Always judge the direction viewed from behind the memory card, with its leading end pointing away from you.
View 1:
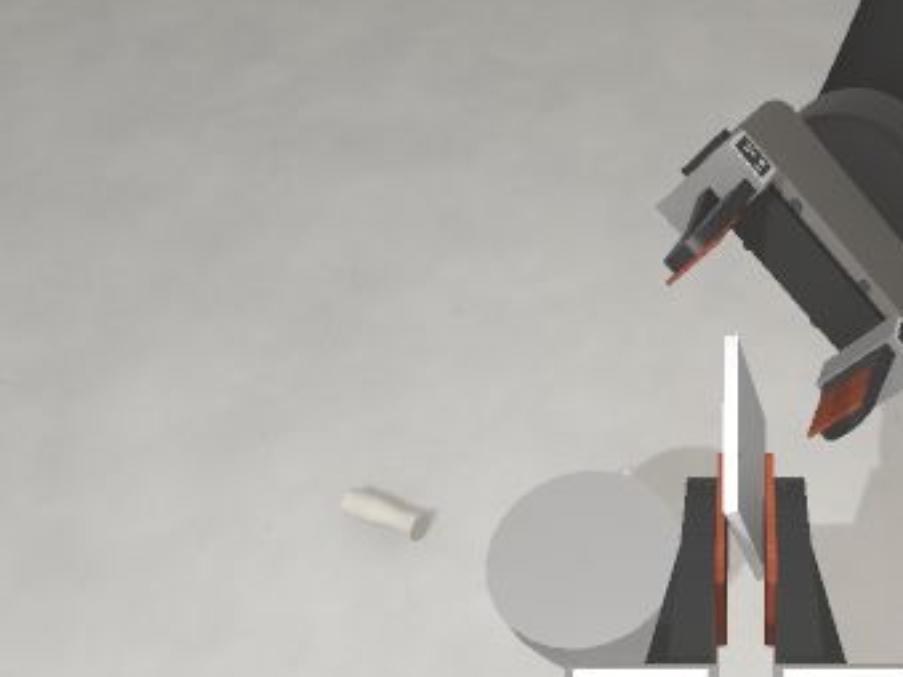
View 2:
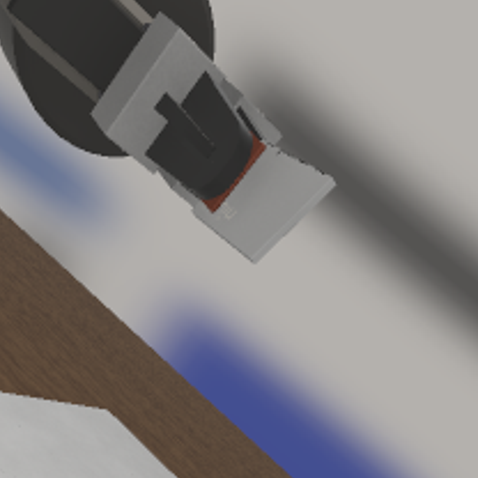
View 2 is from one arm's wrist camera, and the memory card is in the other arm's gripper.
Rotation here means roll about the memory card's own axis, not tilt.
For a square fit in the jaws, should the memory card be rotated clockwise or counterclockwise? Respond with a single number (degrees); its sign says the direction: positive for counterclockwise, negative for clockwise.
-11.8
